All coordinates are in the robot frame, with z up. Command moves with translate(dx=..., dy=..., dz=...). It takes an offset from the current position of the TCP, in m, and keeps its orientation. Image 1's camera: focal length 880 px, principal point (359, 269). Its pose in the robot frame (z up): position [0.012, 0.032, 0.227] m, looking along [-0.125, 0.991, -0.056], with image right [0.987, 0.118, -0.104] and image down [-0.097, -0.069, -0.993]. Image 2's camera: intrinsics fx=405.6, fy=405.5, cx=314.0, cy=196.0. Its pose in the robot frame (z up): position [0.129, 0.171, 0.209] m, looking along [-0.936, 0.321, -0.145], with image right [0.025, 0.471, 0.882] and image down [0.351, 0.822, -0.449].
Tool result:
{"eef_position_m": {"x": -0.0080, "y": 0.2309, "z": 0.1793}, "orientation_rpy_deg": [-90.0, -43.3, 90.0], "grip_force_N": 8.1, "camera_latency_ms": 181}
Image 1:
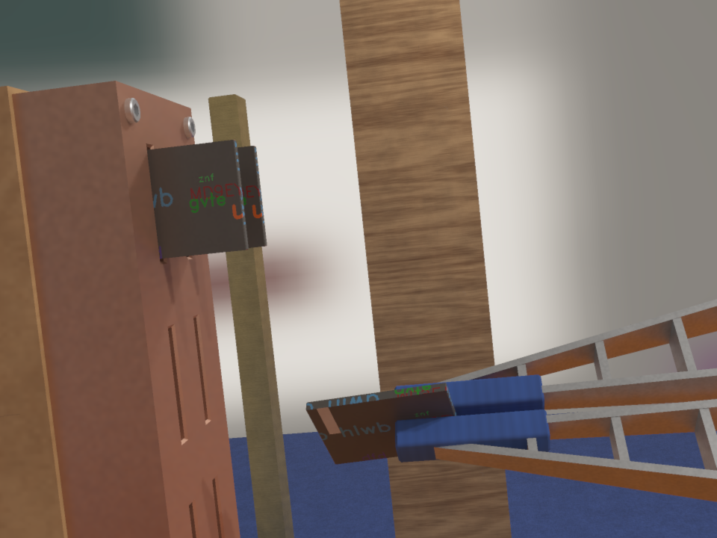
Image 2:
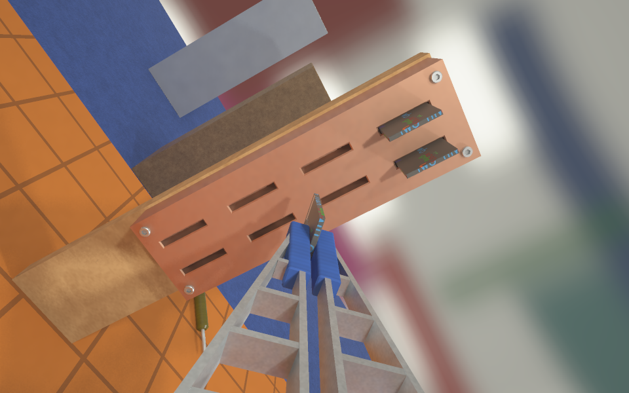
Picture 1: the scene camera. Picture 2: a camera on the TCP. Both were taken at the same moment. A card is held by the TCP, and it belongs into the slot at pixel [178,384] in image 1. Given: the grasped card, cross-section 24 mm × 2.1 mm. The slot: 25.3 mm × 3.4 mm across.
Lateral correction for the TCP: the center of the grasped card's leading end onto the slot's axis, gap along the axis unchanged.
translate(dx=0.0000, dy=-0.0120, dz=0.0168)
